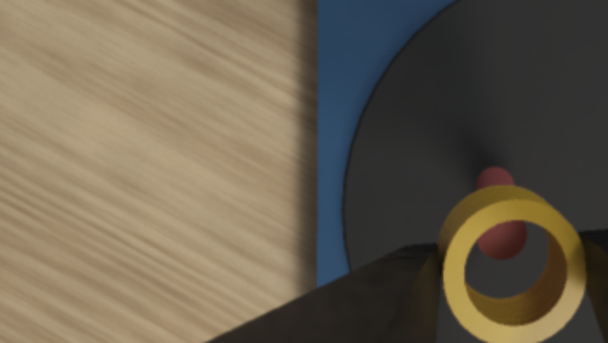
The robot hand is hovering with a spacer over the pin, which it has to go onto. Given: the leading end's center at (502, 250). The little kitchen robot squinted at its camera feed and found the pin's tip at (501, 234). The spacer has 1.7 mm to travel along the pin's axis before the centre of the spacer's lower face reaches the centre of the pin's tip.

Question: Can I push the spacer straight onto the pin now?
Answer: Not yet. Swing the spacer's tail end 7° left, pivoting on its leading end. Then guide it straight on.
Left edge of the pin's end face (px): (476, 234)
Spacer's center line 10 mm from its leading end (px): (510, 264)
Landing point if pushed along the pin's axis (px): (501, 248)
